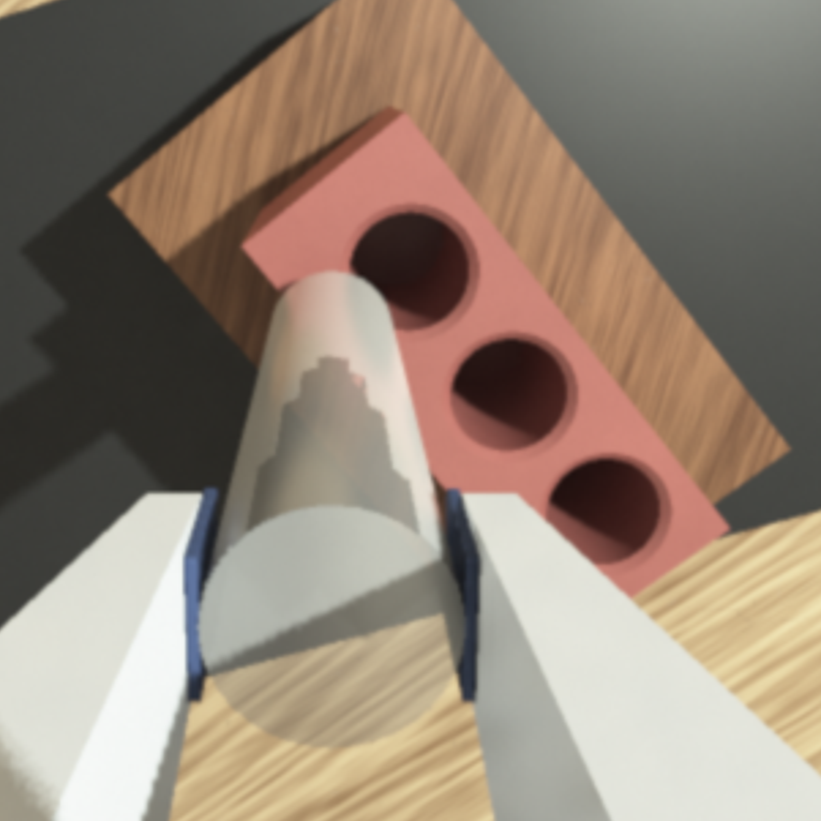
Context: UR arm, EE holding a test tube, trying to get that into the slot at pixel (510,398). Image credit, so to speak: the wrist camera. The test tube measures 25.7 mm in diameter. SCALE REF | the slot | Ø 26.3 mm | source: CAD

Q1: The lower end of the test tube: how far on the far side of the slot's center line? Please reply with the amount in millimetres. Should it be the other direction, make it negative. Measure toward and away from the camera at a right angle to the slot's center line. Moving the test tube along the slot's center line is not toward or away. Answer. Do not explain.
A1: -28.5
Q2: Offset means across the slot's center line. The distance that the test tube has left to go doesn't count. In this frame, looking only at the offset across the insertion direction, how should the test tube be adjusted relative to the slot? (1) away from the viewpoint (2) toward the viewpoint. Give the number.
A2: 1
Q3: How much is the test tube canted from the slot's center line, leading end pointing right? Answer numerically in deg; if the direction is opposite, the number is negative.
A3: 0
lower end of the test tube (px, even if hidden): (331, 330)
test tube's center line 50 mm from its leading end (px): (331, 398)
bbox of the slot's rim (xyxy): [450, 340, 569, 454]
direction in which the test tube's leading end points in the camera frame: [0.00, -0.23, 0.97]
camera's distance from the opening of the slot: 23.9 cm
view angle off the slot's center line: 19 degrees
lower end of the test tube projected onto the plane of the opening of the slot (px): (331, 323)
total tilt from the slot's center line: 0 degrees
